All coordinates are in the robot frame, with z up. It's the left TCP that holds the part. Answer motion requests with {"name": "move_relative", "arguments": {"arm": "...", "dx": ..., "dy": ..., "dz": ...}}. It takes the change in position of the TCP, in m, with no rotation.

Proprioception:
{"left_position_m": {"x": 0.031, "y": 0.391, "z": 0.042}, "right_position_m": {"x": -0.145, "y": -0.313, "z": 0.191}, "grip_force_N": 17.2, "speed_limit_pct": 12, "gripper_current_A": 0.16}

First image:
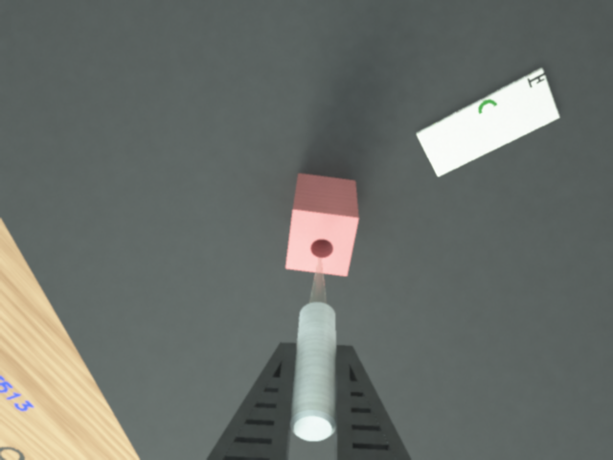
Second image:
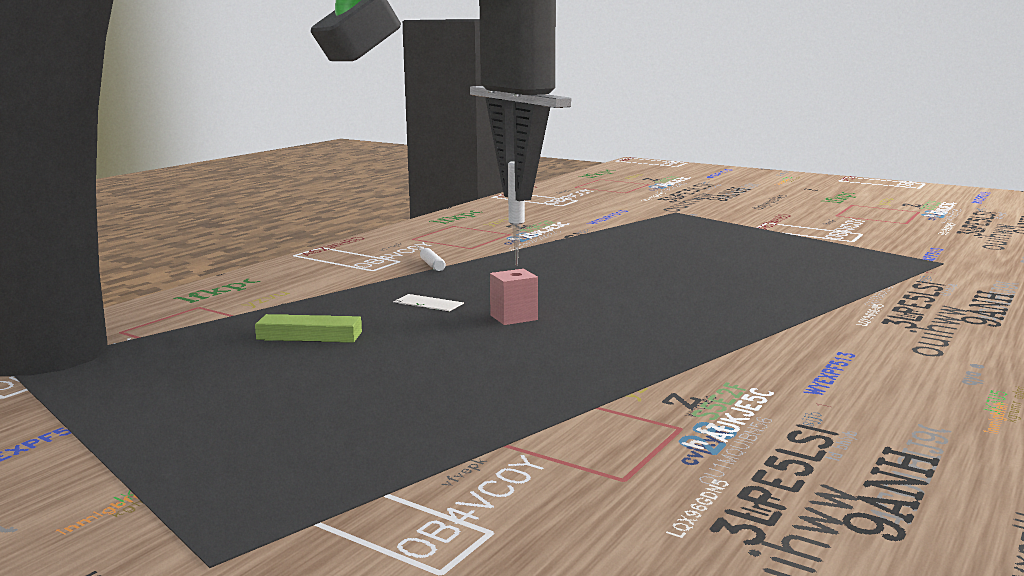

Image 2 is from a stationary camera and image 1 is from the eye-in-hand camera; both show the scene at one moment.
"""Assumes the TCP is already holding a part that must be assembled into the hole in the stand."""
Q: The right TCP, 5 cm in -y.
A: {"name": "move_relative", "arguments": {"arm": "right", "dx": 0.000, "dy": -0.050, "dz": 0.000}}

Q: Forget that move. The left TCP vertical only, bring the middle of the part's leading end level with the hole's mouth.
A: {"name": "move_relative", "arguments": {"arm": "left", "dx": 0.000, "dy": 0.000, "dz": -0.007}}
